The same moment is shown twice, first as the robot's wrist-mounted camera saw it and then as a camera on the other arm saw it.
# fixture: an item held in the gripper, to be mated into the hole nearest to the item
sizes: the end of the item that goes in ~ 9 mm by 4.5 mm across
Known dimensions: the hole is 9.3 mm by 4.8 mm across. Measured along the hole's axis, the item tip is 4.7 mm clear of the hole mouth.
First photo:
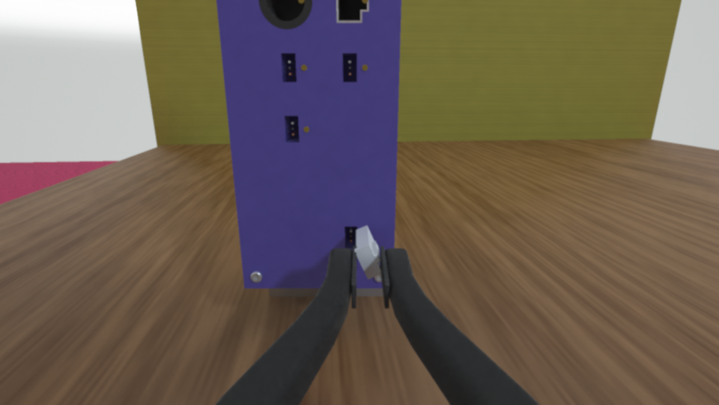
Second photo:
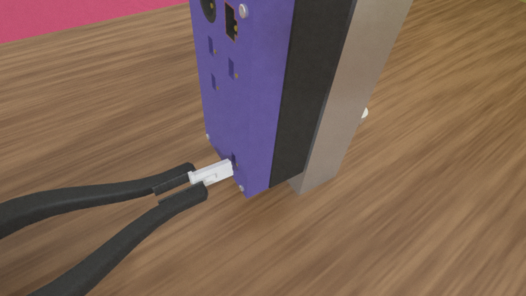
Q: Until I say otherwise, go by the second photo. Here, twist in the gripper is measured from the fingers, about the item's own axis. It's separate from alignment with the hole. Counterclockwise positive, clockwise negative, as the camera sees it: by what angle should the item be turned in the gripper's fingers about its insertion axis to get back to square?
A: -24°
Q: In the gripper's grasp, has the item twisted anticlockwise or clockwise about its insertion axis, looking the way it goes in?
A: Anticlockwise
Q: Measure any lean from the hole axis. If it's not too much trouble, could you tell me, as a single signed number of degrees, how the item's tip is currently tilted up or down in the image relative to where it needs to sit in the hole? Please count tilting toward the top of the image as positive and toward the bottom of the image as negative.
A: -2°
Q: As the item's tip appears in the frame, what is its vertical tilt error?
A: Tip tilted down
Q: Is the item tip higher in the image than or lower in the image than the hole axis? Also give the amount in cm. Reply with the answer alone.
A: lower, 0.38 cm
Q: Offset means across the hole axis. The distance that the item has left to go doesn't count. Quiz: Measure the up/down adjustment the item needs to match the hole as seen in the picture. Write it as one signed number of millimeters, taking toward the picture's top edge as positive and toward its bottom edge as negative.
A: +3.8 mm
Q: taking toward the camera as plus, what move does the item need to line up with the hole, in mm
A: -4.9 mm
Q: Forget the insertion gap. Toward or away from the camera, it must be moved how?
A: Away from the camera
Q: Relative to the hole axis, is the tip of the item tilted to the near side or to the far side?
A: far side
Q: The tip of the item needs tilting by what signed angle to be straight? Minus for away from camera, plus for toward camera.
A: +3°
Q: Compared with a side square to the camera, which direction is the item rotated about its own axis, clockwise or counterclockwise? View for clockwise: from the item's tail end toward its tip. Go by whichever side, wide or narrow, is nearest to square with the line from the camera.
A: clockwise
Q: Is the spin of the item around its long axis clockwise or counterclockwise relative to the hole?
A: counterclockwise
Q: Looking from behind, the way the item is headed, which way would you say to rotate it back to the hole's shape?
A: Clockwise.
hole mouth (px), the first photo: (350, 237)
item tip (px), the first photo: (366, 237)
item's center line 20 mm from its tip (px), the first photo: (368, 257)
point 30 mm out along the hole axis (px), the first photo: (349, 273)
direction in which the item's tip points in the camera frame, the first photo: [-0.01, -0.23, 0.97]
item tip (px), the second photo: (230, 166)
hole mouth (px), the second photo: (233, 158)
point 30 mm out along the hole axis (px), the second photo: (185, 178)
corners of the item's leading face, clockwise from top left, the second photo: (227, 158), (231, 161), (233, 174), (230, 171)
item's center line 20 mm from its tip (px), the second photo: (198, 179)
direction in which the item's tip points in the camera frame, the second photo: [0.84, -0.33, 0.43]
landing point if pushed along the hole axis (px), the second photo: (238, 163)
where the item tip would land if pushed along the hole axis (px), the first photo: (366, 233)
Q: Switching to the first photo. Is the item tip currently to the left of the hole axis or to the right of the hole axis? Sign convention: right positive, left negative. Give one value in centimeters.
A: 0.59
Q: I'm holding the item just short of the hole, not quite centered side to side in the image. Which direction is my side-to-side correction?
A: Leftward.
